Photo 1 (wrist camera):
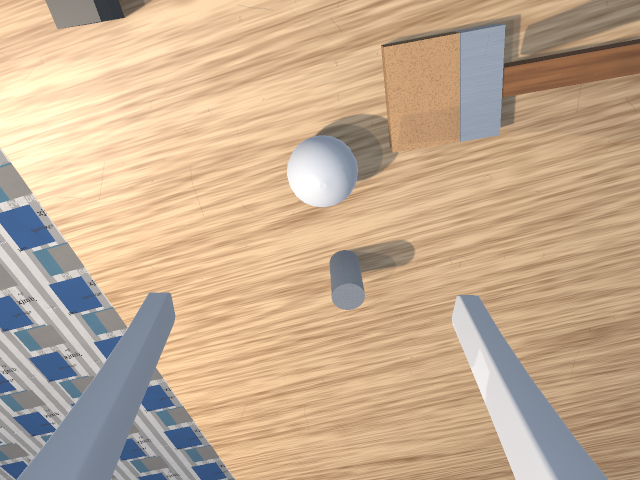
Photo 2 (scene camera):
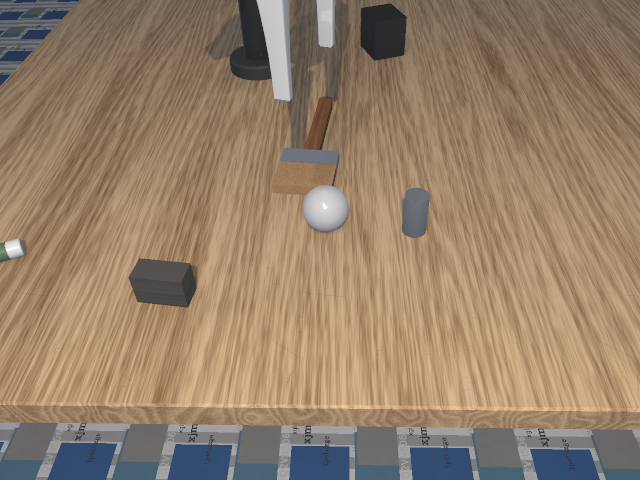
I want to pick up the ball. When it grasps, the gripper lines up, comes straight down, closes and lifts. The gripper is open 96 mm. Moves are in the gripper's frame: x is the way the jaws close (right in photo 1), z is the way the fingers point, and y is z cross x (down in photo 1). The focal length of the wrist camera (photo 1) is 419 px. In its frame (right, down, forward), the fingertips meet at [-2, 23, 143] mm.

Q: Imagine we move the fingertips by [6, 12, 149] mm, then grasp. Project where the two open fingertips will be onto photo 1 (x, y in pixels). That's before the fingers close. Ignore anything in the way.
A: [250, 173] and [394, 175]

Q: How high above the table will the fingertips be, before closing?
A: 25 mm

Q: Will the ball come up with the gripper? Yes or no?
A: Yes
